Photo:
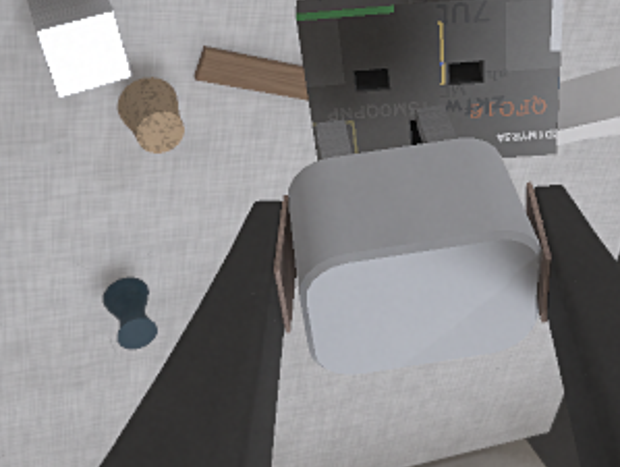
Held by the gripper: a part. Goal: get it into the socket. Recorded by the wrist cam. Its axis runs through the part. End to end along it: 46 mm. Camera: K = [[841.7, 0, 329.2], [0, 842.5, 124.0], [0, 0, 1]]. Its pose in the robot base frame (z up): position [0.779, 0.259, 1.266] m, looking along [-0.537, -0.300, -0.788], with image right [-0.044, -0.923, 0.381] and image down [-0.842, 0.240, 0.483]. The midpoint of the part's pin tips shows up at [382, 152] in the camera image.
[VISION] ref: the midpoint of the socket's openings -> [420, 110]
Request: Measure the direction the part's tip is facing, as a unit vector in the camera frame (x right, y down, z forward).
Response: [-0.12, -0.60, 0.79]
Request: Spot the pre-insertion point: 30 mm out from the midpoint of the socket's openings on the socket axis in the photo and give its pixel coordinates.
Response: [428, 188]
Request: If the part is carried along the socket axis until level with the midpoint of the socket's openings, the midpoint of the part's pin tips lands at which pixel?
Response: [381, 114]
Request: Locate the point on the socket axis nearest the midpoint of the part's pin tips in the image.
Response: [424, 148]
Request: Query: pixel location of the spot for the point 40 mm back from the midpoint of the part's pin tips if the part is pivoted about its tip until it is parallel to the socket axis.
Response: [386, 279]
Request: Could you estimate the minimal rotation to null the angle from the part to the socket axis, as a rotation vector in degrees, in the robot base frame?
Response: [-9, 3, -2]
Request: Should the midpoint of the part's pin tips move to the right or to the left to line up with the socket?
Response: right
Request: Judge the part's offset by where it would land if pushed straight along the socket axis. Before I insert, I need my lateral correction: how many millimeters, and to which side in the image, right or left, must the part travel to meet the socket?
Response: 9 mm, right
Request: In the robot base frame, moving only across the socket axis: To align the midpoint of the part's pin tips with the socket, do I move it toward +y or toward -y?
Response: -y
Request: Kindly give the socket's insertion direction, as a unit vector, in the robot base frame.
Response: [0.03, -0.42, -0.91]
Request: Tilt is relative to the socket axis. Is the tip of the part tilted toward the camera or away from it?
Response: toward
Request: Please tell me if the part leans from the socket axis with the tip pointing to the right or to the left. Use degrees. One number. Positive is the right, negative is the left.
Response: -8
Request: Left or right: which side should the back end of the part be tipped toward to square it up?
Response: Left
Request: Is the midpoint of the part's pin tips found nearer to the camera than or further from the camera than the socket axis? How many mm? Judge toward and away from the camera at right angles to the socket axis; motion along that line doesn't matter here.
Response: 0 mm
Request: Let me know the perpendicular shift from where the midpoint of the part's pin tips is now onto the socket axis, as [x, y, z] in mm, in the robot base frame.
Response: [1.0, -8.5, 3.9]
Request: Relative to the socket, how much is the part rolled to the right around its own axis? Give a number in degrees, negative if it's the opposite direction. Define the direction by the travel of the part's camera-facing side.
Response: 1
